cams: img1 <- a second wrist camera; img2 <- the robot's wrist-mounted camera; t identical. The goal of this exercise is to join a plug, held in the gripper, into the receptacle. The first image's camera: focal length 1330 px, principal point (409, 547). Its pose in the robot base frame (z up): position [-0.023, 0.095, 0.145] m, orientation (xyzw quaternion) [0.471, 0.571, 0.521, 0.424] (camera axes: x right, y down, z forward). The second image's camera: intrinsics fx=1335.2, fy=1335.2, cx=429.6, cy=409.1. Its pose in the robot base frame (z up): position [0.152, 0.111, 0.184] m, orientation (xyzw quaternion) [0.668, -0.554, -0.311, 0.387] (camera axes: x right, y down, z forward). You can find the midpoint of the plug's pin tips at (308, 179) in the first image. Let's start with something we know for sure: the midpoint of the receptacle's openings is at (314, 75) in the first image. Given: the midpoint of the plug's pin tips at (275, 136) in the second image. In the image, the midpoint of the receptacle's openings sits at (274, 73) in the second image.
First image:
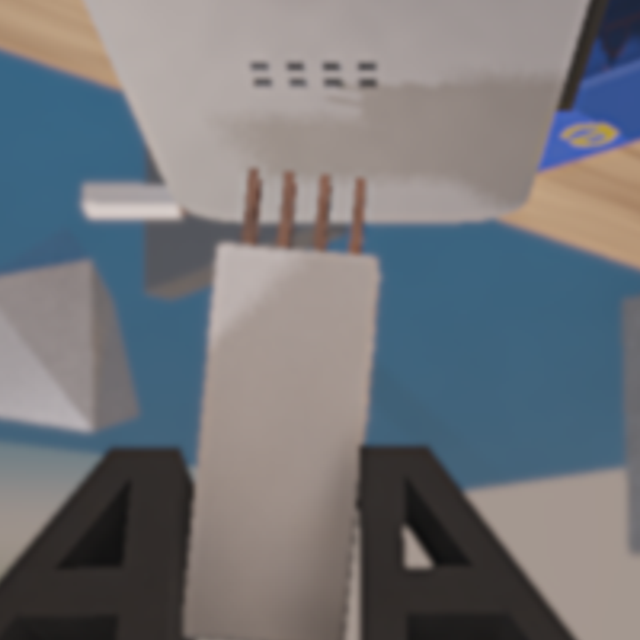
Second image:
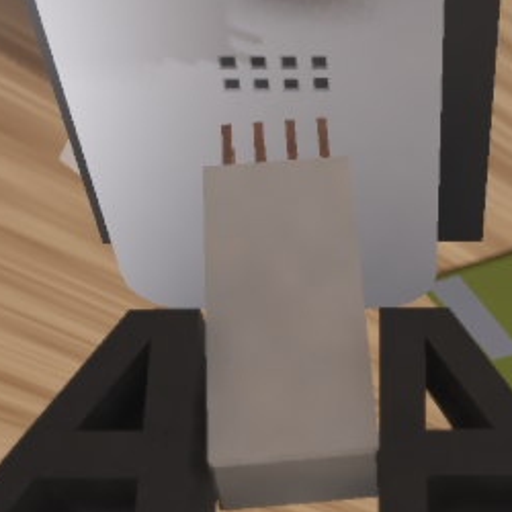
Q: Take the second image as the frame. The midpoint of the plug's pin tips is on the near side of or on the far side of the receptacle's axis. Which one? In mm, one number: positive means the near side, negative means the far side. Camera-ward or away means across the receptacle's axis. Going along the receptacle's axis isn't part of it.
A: 0.6

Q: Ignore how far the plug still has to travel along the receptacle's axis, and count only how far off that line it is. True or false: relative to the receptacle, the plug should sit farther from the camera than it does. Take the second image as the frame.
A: True

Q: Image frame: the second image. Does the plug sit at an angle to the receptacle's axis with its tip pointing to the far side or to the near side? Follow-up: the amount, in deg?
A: far side, 5.7°

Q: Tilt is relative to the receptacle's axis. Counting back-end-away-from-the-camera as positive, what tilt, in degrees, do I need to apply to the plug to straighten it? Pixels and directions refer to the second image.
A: 5.7 degrees

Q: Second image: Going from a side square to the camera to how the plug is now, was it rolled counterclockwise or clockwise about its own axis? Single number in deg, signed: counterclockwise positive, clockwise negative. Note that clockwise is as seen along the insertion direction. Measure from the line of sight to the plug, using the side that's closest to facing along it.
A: 2.2

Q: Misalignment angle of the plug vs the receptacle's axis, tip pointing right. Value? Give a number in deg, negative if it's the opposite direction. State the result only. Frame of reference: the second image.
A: -4.8

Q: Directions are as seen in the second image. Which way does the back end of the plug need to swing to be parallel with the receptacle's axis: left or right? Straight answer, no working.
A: left
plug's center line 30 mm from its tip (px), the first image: (270, 594)
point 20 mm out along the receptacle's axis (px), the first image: (314, 348)
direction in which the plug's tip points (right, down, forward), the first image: [0.09, -1.00, 0.01]
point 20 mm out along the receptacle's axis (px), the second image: (262, 264)
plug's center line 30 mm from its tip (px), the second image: (295, 439)
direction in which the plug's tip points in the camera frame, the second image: [-0.11, -0.81, 0.58]
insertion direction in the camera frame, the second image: [-0.01, -0.86, 0.51]
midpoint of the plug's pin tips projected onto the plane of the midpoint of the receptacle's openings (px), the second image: (279, 68)
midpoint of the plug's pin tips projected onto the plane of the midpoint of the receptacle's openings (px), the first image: (308, 79)
